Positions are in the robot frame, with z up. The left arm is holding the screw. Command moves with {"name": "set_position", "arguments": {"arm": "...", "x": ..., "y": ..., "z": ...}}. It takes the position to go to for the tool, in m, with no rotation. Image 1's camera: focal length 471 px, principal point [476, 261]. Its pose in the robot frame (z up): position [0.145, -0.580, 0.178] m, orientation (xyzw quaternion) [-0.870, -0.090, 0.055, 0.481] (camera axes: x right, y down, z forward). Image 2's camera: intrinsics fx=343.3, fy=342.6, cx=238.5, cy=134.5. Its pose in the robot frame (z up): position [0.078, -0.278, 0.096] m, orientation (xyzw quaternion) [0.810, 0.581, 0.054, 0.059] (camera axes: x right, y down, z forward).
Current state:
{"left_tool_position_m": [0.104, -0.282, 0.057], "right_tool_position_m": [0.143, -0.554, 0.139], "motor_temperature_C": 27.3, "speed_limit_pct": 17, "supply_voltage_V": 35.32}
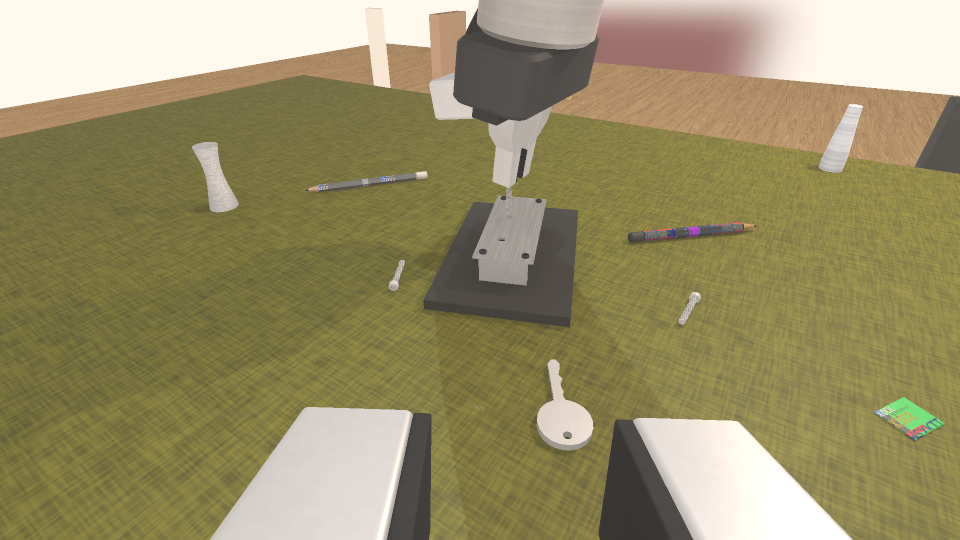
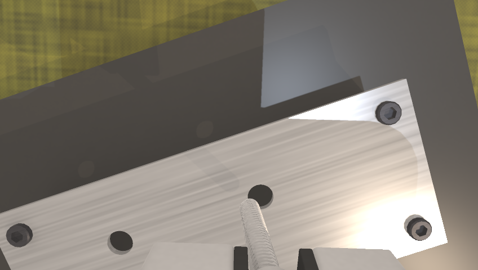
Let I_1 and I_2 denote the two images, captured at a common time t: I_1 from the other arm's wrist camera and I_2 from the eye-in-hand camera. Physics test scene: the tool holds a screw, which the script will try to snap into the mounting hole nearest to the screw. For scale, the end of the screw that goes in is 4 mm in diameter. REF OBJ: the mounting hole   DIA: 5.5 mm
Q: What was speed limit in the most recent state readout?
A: 17%

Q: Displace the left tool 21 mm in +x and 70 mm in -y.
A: {"name": "set_position", "arguments": {"arm": "left", "x": 0.125, "y": -0.352, "z": 0.057}}
